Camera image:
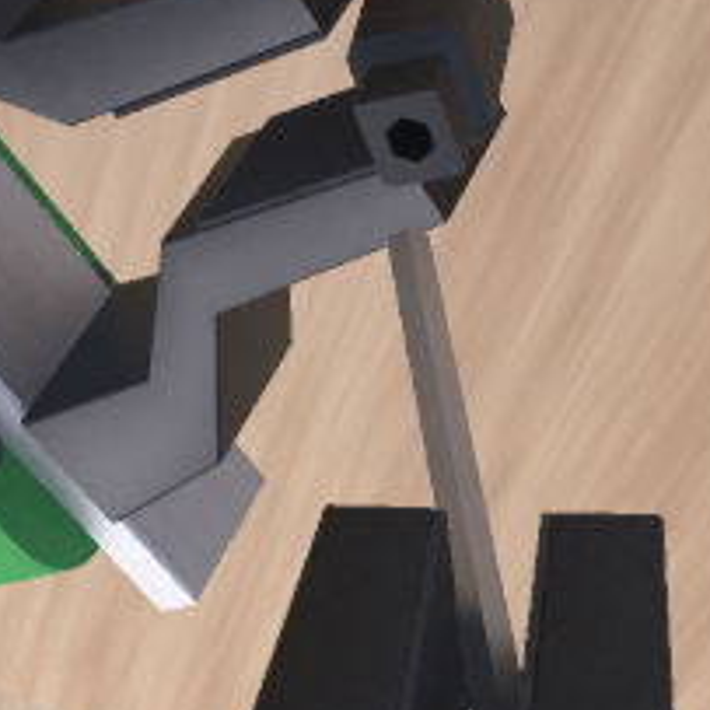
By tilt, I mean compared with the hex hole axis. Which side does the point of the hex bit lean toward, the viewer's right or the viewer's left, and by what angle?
The viewer's left, 13°
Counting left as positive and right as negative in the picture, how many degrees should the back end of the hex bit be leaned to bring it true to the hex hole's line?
13°
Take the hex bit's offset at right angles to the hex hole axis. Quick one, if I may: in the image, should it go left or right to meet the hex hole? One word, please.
left
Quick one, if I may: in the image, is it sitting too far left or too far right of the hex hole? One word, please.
right
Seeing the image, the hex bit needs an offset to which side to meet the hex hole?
The left
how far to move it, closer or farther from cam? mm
closer, 2.6 mm
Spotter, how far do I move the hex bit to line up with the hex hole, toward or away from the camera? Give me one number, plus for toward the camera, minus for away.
+2.6 mm
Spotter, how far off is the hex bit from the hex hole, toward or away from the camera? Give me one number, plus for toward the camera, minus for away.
-2.6 mm
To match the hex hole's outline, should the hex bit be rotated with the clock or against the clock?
against
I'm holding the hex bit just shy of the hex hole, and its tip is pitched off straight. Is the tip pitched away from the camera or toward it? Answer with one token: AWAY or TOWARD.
AWAY
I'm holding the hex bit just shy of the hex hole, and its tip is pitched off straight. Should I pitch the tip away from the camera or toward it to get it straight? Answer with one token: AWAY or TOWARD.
TOWARD
